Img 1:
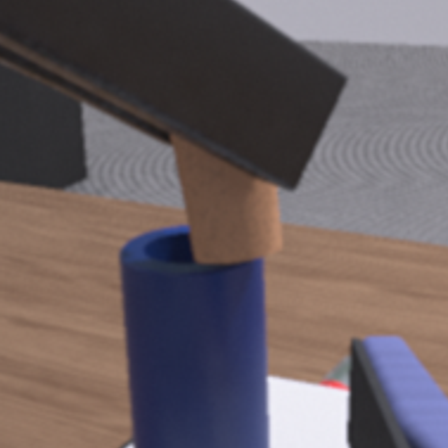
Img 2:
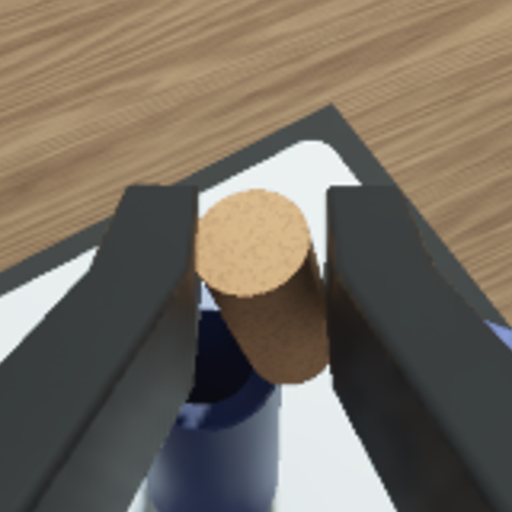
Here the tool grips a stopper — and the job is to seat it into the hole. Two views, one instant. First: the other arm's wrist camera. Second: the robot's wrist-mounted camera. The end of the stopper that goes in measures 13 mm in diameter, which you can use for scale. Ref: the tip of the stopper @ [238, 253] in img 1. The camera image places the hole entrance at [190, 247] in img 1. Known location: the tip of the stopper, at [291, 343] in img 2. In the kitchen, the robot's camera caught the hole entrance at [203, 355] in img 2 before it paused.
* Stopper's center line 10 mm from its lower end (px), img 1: [227, 179]
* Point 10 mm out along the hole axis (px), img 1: [187, 179]
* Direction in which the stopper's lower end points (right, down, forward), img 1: [0.15, 0.98, 0.12]
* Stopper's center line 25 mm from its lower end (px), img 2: [253, 249]
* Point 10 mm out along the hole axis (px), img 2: [200, 321]
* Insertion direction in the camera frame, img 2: [0.00, 0.59, 0.81]
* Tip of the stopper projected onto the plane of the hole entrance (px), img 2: [291, 351]
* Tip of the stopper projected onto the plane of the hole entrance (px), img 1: [239, 268]

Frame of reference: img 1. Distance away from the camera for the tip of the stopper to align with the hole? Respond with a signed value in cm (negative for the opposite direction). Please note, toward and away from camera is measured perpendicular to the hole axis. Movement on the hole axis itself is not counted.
+0.9

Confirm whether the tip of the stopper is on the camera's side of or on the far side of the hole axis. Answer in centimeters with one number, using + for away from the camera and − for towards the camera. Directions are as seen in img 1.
-0.9

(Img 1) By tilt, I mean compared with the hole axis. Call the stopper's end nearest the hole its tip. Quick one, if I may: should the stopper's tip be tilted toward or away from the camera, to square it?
Away

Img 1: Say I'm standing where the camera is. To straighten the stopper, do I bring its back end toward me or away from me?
Toward

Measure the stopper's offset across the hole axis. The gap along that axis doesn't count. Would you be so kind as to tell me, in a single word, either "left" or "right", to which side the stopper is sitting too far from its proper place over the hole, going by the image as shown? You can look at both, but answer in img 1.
right

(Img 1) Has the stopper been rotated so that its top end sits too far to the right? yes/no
no

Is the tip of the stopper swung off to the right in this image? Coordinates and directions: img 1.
Yes.
